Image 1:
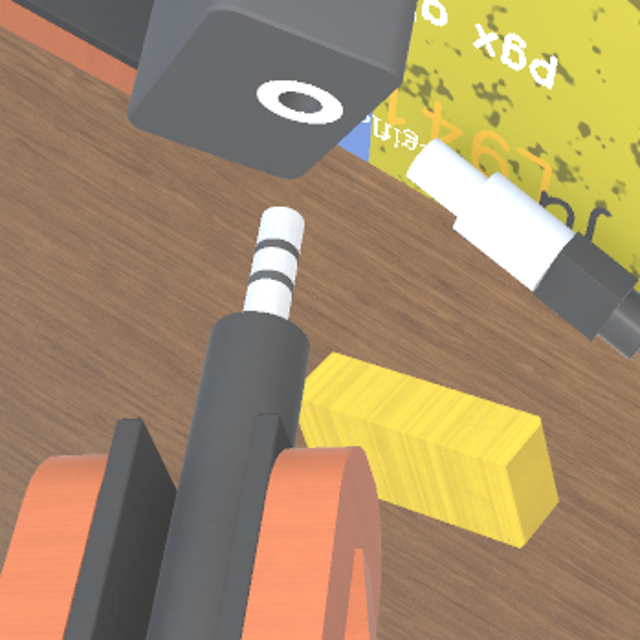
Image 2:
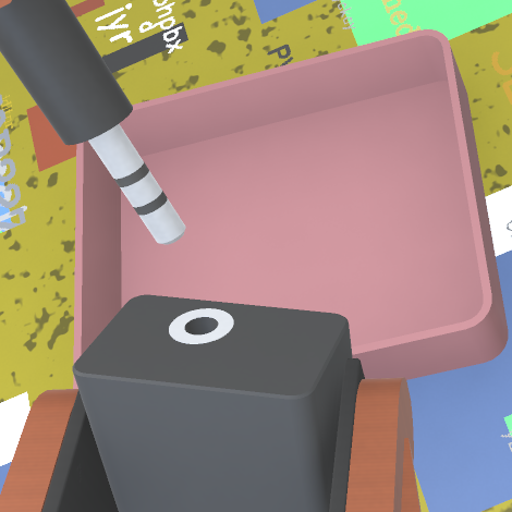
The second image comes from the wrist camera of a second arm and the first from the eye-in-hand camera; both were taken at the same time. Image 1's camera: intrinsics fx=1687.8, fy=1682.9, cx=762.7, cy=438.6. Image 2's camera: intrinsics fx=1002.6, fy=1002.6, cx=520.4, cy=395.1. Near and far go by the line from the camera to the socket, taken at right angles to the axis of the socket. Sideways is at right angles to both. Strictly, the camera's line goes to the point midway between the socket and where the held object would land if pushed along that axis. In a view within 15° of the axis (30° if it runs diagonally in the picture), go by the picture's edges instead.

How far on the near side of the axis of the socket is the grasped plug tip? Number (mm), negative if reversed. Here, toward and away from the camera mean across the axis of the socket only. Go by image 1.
1
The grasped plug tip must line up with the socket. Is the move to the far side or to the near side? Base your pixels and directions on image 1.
far side
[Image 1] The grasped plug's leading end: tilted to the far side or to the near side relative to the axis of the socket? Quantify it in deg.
far side, 20°
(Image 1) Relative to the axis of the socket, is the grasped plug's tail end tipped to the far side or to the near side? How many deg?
near side, 20°
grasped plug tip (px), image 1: (283, 216)
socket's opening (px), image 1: (300, 102)
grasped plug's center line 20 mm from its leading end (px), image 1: (249, 402)
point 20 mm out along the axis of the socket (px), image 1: (256, 314)
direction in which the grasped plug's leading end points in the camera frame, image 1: [-0.04, -0.80, 0.60]
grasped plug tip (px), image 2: (173, 237)
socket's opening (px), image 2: (201, 326)
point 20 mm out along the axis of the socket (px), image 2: (166, 166)
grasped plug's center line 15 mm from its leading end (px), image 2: (92, 115)
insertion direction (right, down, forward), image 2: [-0.01, 0.79, 0.62]
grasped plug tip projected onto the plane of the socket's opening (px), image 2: (193, 323)
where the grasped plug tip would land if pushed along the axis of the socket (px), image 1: (308, 98)
